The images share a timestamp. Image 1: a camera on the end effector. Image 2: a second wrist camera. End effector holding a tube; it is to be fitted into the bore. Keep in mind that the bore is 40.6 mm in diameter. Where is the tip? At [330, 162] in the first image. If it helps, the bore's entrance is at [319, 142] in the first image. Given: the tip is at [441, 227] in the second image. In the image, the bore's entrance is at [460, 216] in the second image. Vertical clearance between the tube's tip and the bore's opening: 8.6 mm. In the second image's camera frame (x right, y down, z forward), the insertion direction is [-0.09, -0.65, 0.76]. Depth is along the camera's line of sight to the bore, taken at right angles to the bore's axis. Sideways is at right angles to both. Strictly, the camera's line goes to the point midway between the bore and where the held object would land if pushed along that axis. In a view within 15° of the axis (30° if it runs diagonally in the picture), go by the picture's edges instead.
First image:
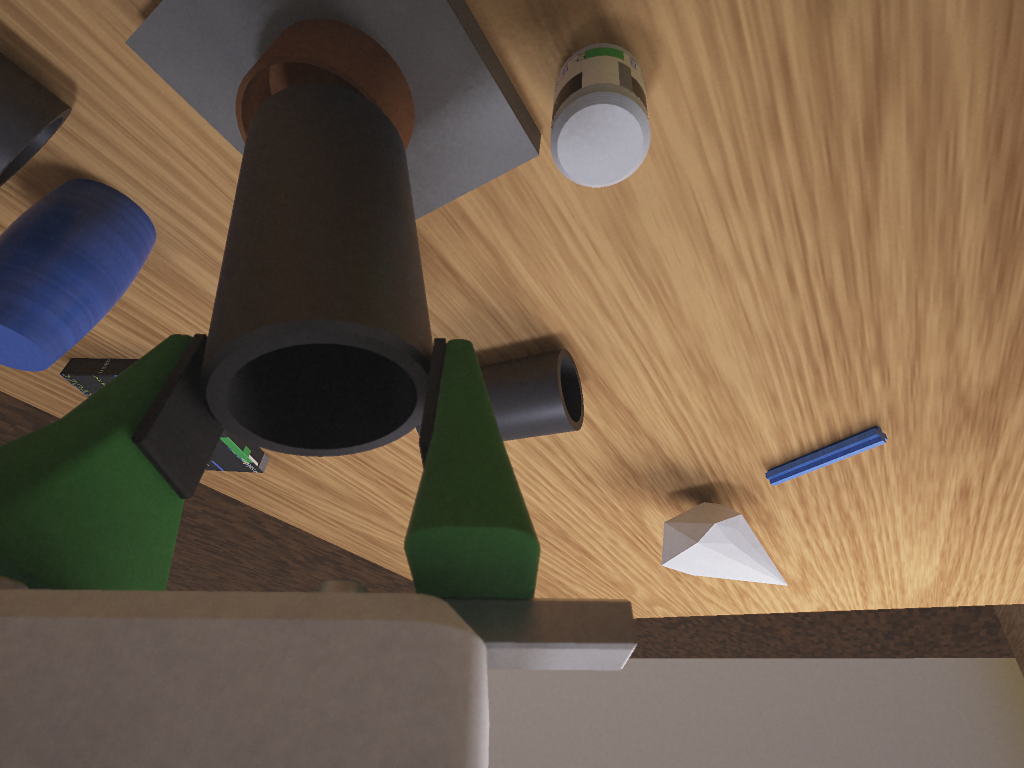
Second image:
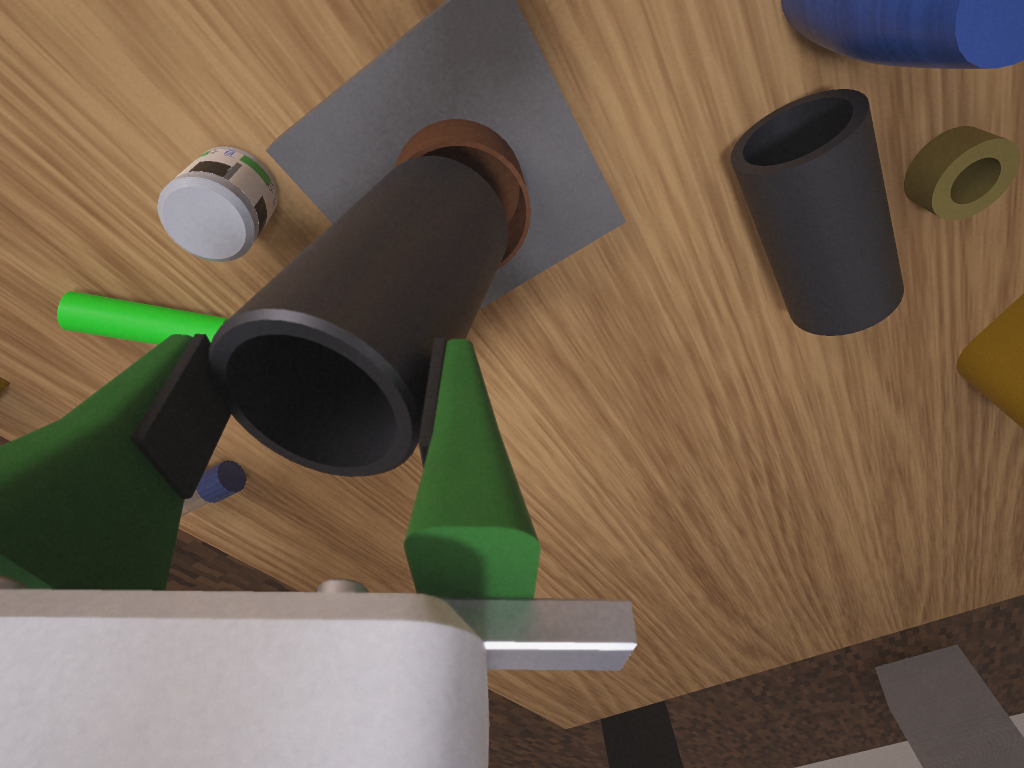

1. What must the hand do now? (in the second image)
Swing the tube's tail end 16° to the right, pivoting on its tip. Move the tube 5.6 mm to the right. Then slide it straight in.
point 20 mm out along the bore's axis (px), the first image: [294, 184]
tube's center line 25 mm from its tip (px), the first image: [329, 220]
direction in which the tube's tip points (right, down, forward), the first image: [-0.19, -0.79, 0.58]
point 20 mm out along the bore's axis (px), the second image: [460, 245]
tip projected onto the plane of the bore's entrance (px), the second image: [441, 215]
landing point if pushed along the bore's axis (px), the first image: [339, 145]
